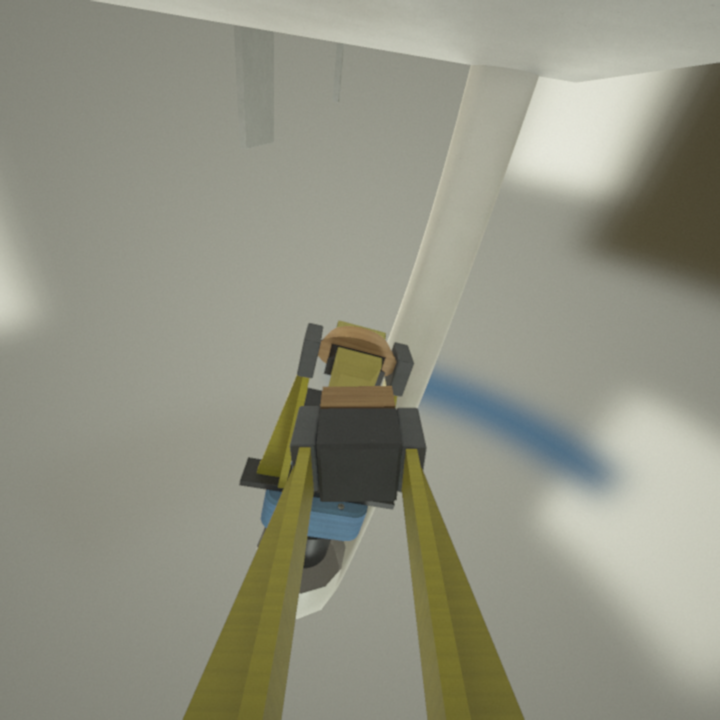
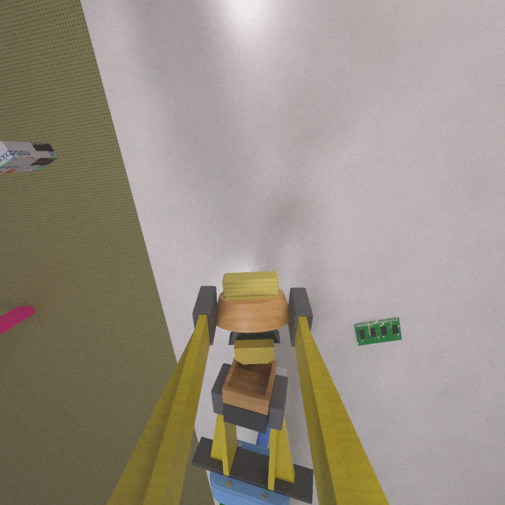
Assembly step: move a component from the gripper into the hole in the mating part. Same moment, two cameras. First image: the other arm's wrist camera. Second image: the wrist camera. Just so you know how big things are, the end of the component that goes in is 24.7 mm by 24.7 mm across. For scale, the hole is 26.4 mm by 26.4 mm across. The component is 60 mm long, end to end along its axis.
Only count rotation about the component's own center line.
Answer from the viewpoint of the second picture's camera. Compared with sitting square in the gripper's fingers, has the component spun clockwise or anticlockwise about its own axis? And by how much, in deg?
0°
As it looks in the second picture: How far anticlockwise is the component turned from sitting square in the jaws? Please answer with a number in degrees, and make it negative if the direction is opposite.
0
